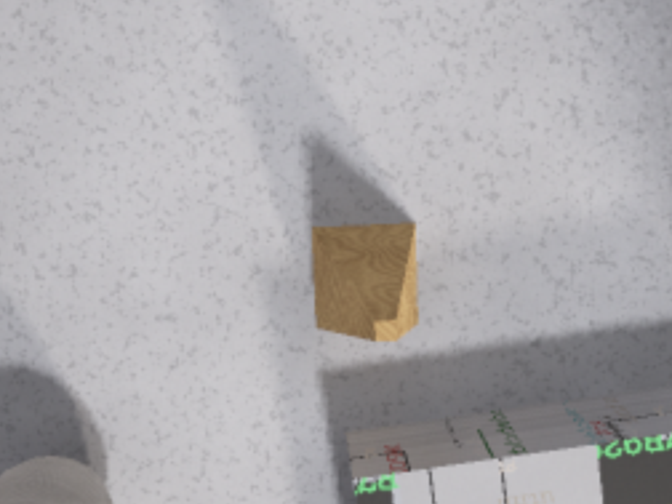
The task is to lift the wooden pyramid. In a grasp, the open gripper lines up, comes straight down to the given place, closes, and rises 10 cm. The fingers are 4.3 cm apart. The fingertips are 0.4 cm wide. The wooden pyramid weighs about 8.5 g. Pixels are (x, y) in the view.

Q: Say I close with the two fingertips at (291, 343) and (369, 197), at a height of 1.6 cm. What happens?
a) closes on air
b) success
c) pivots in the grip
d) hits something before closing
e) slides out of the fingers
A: e
